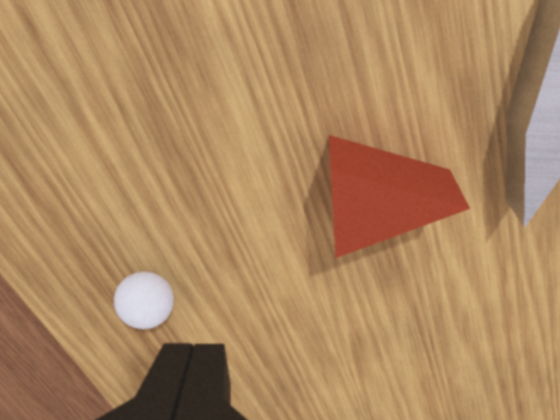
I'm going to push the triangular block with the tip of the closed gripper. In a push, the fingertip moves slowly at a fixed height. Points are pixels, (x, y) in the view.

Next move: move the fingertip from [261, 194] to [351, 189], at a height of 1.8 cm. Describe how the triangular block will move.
It slides along with almost no turn.
